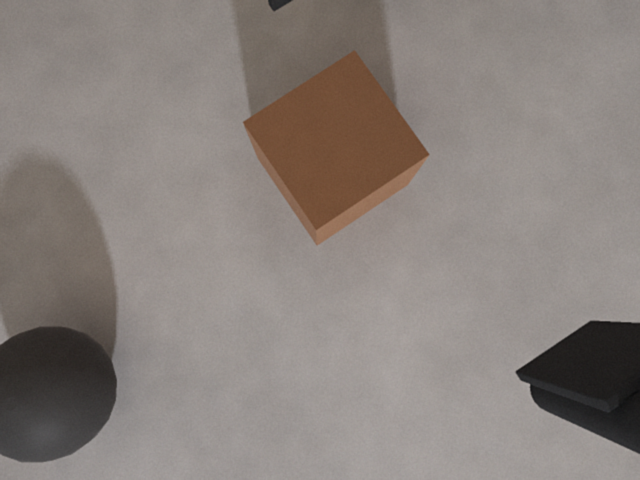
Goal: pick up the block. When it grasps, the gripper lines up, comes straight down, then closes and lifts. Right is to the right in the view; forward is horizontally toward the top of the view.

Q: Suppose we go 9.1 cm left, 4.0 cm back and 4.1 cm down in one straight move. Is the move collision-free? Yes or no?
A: Yes
